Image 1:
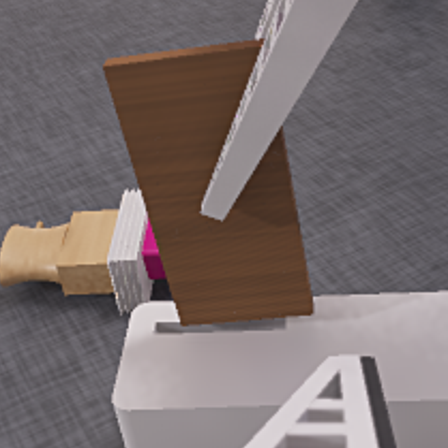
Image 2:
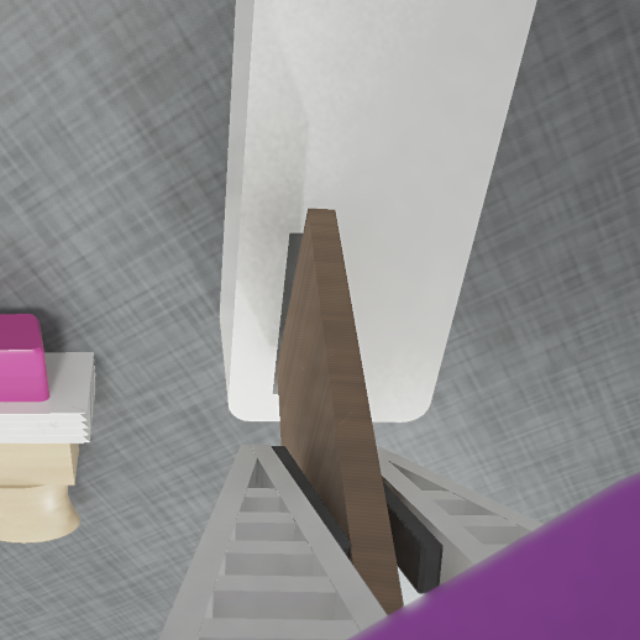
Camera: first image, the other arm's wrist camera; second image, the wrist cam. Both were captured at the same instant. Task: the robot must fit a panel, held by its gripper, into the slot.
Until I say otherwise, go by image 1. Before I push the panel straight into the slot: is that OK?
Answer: Not yet. Swing the panel's tail end 5.4° right and 4.5° toward the camera, pivoting on its leading end. Turn it 2.6° counterclockwise, as seen from its tail end. Shift the panel 0.0083 m left and 0.0018 m away from the camera. Then push it straight in.
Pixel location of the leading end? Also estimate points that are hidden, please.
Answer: [247, 316]
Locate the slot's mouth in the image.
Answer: [220, 326]
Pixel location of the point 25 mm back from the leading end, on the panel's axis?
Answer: [230, 246]
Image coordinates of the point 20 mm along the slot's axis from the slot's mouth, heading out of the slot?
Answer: [212, 274]
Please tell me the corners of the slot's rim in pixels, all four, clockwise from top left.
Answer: [155, 322], [286, 317], [286, 329], [153, 334]
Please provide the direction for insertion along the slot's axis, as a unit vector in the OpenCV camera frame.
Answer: [0.04, 0.77, 0.63]
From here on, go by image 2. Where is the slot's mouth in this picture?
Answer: [292, 319]
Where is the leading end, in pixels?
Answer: [303, 295]
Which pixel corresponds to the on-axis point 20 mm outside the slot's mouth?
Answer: [307, 380]
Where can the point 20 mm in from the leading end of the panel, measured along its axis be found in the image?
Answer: [310, 366]
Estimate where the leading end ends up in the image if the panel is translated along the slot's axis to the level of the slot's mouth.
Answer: [300, 283]
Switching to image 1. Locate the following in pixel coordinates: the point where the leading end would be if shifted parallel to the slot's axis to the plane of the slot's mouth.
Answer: [248, 326]
